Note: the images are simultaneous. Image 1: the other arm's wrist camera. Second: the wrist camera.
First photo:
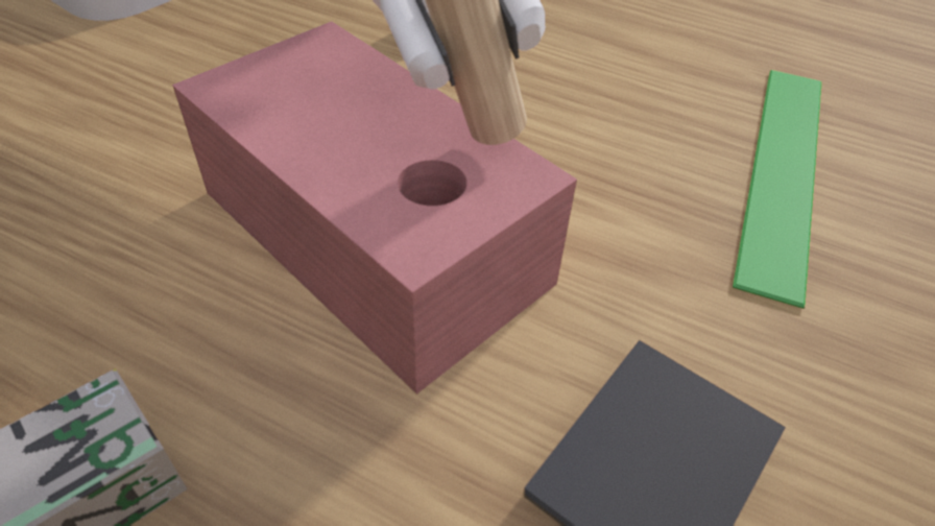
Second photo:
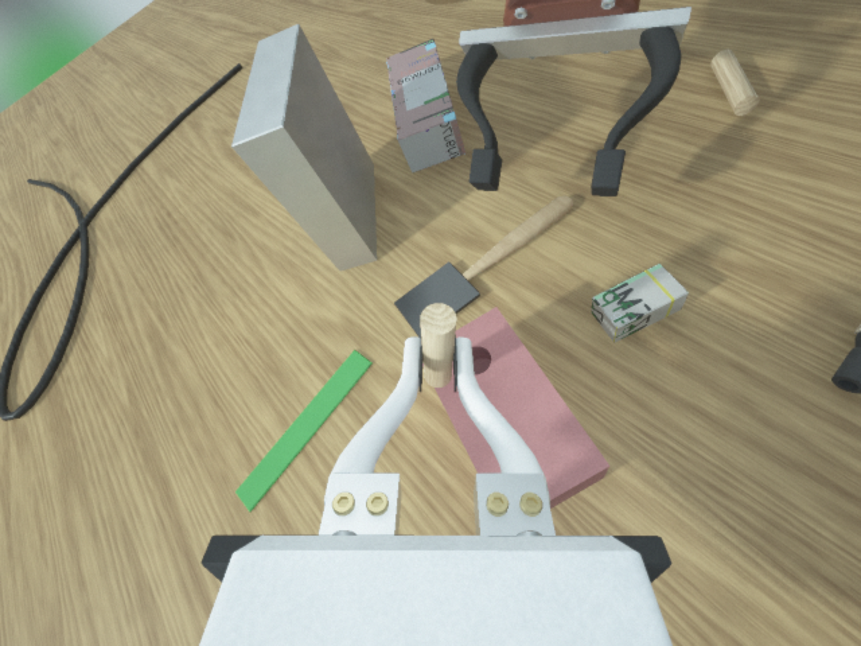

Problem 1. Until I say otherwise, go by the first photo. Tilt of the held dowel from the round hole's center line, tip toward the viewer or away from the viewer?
away
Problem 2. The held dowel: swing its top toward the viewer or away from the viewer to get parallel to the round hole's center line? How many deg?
away, 6°
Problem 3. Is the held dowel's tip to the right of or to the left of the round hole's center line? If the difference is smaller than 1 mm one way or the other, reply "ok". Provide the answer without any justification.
right
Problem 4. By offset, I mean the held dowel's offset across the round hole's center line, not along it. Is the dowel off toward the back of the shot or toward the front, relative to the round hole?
Toward the back
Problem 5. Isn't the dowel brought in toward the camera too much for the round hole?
No
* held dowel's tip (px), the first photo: [497, 123]
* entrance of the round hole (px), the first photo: [432, 182]
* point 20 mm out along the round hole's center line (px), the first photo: [431, 89]
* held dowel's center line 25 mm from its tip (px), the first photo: [464, 10]
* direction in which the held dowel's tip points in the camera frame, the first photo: [0.23, 0.58, 0.78]
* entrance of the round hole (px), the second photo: [476, 360]
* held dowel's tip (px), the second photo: [438, 374]
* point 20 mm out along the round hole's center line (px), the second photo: [464, 339]
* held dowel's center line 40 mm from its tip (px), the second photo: [438, 326]
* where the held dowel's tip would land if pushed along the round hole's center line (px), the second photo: [441, 379]
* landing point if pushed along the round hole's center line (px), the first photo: [496, 146]
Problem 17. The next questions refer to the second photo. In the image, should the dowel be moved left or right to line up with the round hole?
Right
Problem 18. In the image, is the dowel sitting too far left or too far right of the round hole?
Left
